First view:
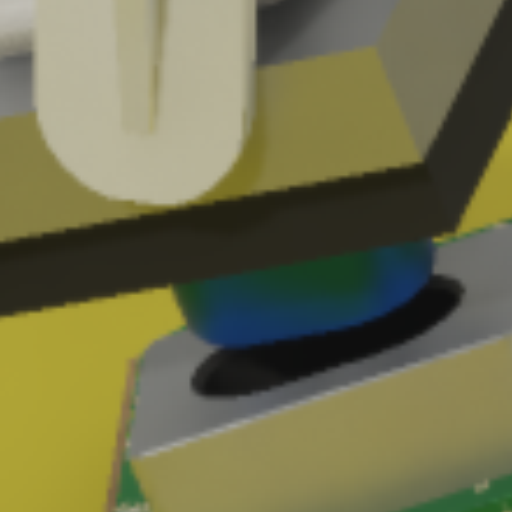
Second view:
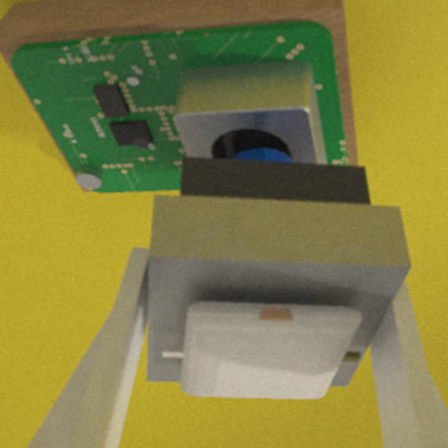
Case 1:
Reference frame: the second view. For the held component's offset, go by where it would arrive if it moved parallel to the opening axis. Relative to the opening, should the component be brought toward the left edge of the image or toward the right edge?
It should be brought toward the left edge.

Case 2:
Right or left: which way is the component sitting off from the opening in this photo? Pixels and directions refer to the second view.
right

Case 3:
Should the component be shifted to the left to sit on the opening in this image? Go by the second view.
Yes

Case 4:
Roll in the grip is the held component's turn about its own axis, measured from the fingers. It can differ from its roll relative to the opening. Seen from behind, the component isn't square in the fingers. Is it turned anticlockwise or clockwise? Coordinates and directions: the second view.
clockwise

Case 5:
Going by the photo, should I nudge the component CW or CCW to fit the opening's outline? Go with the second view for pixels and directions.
Nudge it 16° CCW.

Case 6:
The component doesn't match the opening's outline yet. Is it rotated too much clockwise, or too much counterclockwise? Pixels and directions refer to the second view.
It's rotated too much clockwise.

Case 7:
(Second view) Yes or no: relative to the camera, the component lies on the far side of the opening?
No

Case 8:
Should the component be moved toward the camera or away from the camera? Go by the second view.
away from the camera

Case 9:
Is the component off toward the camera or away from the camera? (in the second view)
toward the camera

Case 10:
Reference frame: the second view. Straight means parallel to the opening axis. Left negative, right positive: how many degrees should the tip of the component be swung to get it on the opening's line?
5°

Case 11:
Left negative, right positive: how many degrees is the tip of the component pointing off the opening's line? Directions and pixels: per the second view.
-5°

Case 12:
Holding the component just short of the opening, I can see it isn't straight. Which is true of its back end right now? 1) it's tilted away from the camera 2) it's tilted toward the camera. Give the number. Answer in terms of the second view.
2

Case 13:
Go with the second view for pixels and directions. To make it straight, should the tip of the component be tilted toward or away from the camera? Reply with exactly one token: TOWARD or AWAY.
TOWARD
